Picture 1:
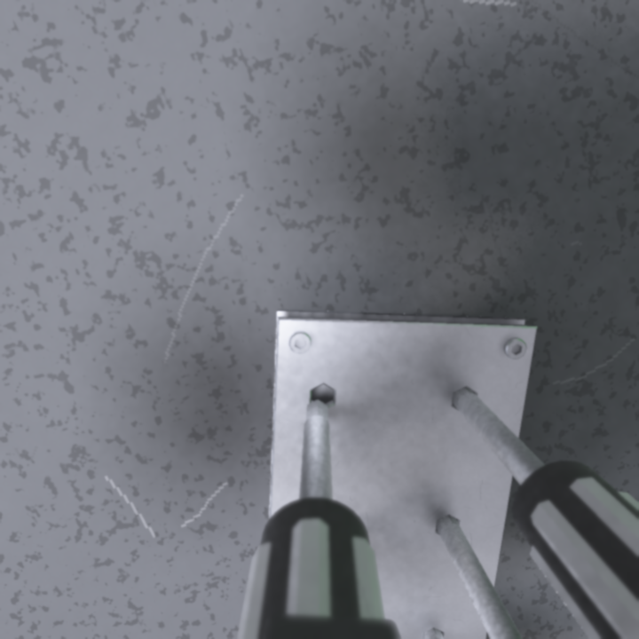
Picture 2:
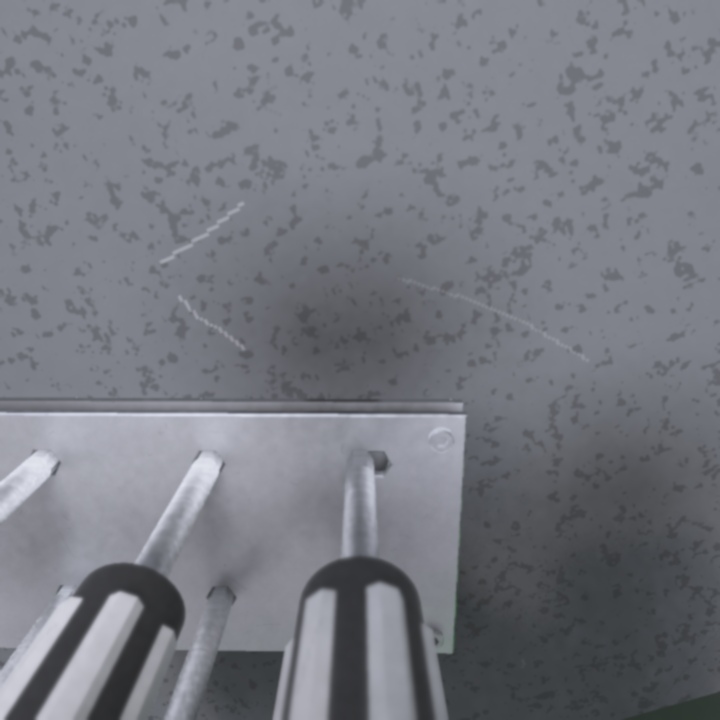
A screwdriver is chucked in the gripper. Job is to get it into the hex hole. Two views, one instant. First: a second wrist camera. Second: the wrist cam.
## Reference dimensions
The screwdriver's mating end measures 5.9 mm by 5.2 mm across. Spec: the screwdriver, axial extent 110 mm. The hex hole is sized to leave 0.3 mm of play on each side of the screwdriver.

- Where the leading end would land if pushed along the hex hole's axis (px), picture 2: [360, 459]
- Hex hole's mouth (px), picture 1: [322, 397]
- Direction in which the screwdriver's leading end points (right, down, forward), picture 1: [0.00, -0.23, 0.97]
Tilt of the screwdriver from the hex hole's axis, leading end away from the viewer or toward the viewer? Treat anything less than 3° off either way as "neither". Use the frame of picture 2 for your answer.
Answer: Away
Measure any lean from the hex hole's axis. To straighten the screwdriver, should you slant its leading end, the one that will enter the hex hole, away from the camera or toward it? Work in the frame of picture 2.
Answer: toward
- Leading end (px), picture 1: [316, 410]
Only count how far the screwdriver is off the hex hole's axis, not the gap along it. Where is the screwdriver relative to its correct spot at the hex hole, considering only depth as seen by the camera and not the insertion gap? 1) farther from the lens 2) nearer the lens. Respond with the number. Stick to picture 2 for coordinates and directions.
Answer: 2
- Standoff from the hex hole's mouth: 0.4 mm
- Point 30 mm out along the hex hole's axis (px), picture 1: [338, 457]
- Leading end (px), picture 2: [360, 459]
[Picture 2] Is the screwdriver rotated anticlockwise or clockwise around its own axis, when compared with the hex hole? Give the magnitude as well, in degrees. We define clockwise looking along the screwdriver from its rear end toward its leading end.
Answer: 0°
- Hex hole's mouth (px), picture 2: [375, 464]
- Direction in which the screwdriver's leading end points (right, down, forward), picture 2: [0.00, -0.23, 0.97]
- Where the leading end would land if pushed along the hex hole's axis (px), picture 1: [316, 409]
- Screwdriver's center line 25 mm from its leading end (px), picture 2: [360, 513]
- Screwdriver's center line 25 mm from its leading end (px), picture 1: [316, 458]
